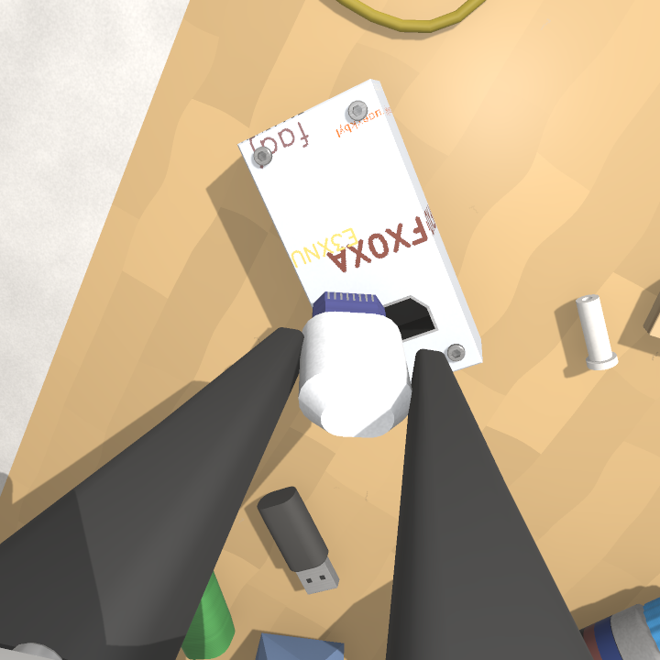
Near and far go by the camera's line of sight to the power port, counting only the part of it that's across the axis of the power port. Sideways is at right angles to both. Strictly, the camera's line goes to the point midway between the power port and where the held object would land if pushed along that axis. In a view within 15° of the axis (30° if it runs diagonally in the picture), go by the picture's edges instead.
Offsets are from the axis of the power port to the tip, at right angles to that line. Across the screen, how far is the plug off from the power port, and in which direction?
13 mm to the left
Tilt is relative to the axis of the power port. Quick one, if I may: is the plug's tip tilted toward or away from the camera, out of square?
Toward
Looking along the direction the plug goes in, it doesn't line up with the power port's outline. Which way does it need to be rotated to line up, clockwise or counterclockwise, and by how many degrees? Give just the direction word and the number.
counterclockwise 30
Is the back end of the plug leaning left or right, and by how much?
Right, 16°
